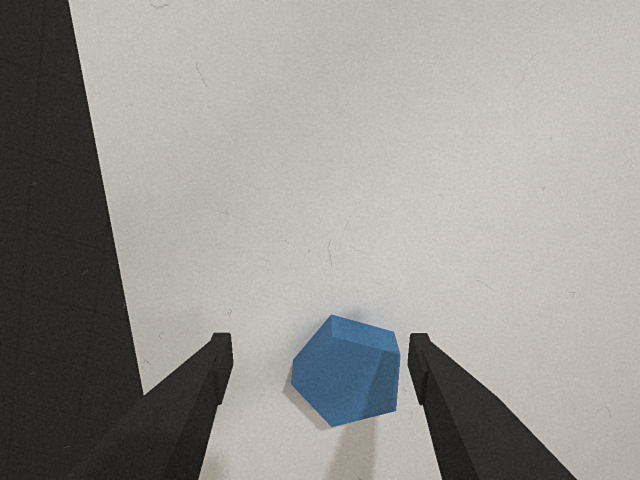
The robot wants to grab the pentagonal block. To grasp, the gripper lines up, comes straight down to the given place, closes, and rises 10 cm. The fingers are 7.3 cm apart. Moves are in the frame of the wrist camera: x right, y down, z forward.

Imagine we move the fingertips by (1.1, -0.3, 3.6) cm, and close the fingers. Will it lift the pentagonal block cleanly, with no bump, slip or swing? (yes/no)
no

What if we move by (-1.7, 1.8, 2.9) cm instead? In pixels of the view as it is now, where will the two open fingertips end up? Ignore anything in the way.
(210, 370) and (361, 370)

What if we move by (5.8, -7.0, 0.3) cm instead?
(371, 180) and (544, 180)
